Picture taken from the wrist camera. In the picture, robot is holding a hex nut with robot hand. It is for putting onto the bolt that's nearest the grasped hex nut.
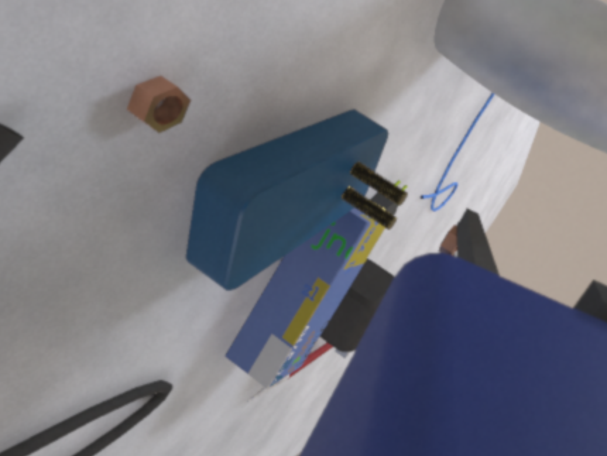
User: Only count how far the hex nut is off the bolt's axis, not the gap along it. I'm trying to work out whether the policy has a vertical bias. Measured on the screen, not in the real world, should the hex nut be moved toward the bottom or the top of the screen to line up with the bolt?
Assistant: Top

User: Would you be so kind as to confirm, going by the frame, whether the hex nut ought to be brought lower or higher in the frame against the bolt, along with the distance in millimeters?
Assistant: Higher, 3.2 mm
